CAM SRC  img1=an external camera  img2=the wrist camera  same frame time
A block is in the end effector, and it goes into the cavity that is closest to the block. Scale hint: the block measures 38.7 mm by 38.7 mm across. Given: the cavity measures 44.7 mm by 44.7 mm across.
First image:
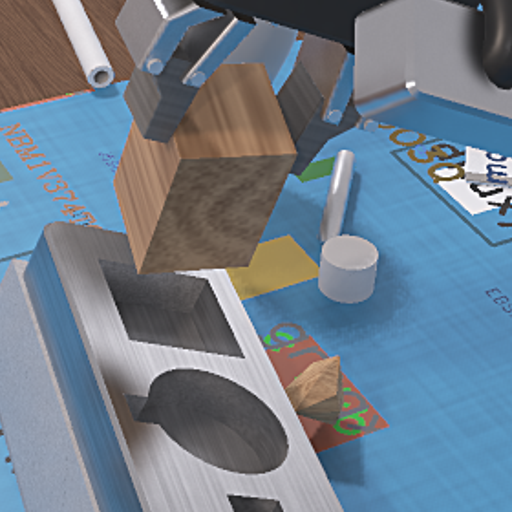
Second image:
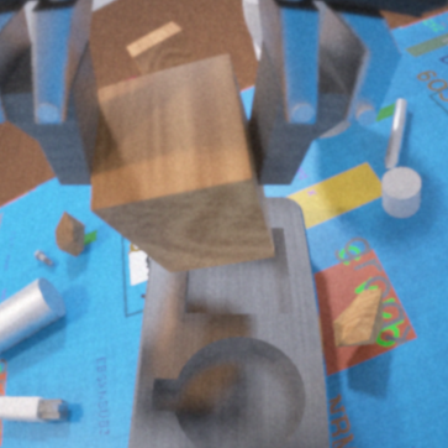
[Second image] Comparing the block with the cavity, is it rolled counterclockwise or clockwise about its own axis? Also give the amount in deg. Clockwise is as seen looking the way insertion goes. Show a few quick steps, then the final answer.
Across its leading end, its midline runs from (167, 224) to (267, 206)
Matched to the cavity, that would run from (167, 221) to (267, 209)
So it's rolled about 4° counterclockwise
=> Counterclockwise, 4 degrees
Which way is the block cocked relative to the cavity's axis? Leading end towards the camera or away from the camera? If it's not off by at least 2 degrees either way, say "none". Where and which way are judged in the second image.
Away
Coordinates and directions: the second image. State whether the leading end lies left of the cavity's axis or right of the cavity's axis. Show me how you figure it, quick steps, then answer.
Leading end at (216, 215), cavity at (238, 267)
Gap along the axis ≈ 32.5 mm
Pushed straight in, it lands at (214, 263)
Its miss has a component of 24.3 px left
Scale that way ≈ 2.28 px/mm
Offset = 24.3 / 2.28 = 10.7 mm
=> Left
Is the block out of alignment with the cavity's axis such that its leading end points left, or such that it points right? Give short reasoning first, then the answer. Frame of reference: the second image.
Leading end at (216, 215)
50 mm back along its center line: (174, 144)
If it were straight, that would be at (220, 103)
The difference has a component of 39.7 px left
At about 3.63 px/mm, that's 39.7 / 3.63 = 10.9 mm
Its back end leans asin(10.9 / 50) = 13° that way, so its leading end points right
=> Right
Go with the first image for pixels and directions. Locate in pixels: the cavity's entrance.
(170, 308)
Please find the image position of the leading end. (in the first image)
(179, 224)
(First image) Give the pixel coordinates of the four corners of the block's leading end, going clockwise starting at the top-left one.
(112, 182), (218, 177), (248, 267), (138, 274)
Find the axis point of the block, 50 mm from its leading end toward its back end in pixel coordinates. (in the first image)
(216, 127)
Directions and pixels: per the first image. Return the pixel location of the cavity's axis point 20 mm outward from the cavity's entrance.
(193, 262)
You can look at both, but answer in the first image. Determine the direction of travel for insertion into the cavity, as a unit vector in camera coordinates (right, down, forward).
[-0.42, 0.83, 0.36]
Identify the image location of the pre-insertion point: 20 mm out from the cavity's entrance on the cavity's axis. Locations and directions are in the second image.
(242, 240)
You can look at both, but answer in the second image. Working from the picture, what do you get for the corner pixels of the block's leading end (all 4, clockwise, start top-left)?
(165, 180), (259, 161), (275, 256), (170, 273)
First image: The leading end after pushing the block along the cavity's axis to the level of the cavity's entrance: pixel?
(142, 299)
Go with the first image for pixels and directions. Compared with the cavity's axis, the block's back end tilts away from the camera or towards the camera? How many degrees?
Towards, 22 degrees
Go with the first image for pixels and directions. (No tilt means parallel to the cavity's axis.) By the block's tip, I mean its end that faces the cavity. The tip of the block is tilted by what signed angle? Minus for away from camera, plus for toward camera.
-22°
